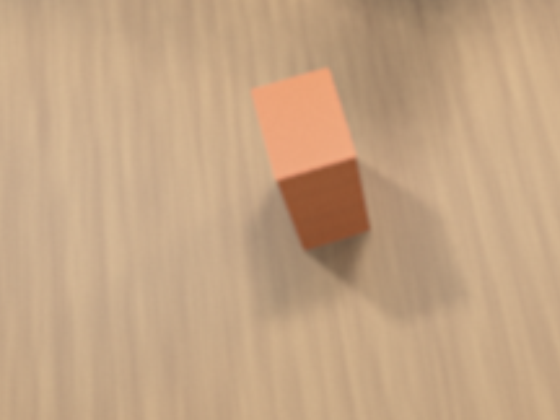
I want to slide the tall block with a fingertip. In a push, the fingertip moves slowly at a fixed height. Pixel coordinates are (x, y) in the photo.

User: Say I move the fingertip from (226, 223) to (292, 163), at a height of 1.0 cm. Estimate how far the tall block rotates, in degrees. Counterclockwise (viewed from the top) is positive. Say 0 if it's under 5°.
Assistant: -26
